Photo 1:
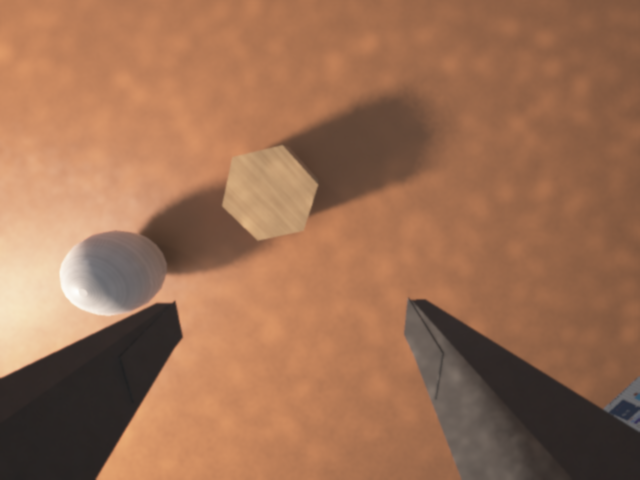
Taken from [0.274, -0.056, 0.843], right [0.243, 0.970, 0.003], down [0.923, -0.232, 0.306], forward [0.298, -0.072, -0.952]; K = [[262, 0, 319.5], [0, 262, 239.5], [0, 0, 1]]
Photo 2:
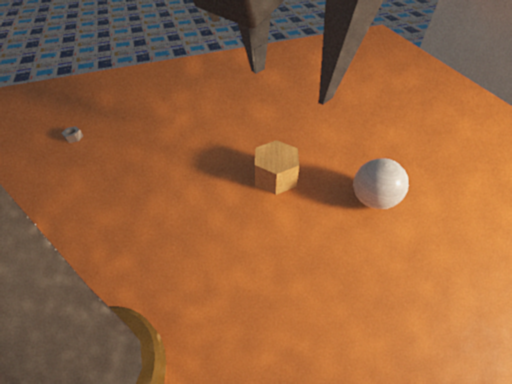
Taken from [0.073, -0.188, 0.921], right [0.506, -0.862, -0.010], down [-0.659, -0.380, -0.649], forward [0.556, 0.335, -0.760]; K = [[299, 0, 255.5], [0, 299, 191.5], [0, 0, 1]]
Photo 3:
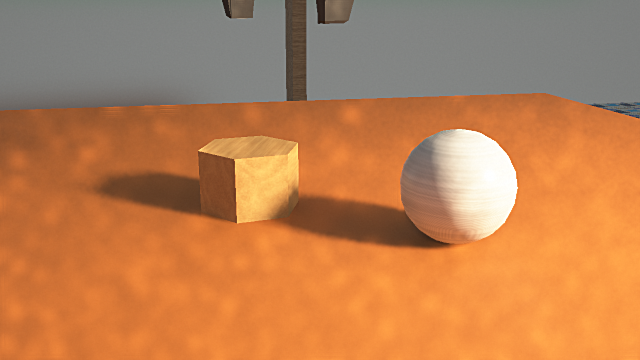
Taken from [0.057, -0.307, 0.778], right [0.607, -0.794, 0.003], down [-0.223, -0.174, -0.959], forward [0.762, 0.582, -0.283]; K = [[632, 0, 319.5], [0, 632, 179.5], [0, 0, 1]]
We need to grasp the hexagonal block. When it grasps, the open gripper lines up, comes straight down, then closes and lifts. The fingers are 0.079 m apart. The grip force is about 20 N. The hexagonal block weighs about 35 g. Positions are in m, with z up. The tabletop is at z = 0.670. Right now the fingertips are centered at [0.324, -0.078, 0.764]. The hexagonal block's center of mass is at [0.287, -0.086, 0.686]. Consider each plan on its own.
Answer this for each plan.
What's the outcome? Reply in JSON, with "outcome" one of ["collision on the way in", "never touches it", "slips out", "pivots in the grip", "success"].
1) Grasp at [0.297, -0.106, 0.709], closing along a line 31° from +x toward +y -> {"outcome": "never touches it"}
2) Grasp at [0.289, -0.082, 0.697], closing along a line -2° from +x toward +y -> {"outcome": "success"}
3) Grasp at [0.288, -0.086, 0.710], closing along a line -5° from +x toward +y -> {"outcome": "never touches it"}
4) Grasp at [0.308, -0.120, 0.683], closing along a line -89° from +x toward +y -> {"outcome": "collision on the way in"}
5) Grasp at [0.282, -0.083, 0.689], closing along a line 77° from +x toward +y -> {"outcome": "success"}
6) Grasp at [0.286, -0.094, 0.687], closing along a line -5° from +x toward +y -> {"outcome": "success"}
